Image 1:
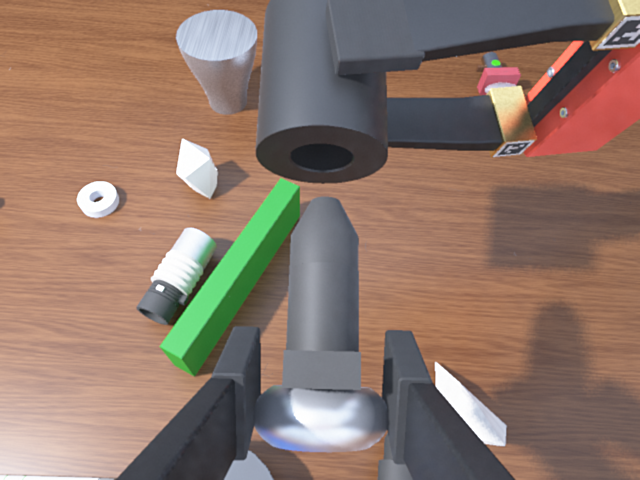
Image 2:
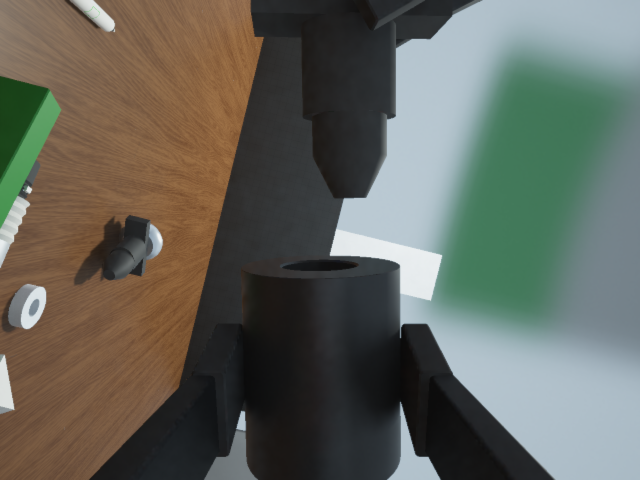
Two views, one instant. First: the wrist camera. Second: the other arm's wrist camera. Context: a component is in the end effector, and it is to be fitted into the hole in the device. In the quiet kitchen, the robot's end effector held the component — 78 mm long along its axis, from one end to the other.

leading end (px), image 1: (325,201)
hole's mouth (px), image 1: (321,158)
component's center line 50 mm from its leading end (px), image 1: (322,348)
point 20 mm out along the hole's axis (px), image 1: (320,208)
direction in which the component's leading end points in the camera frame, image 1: [0.02, -0.96, 0.29]
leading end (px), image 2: (350,198)
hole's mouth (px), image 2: (319,264)
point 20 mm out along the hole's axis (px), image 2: (318,202)
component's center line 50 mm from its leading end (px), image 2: (348,34)
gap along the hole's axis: 21.2 mm
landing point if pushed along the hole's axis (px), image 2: (350,265)
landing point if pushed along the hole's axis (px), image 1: (326,147)

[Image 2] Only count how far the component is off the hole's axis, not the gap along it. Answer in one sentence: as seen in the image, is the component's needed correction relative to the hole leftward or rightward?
Its needed correction is leftward.

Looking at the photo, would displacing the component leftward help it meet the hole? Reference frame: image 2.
Yes
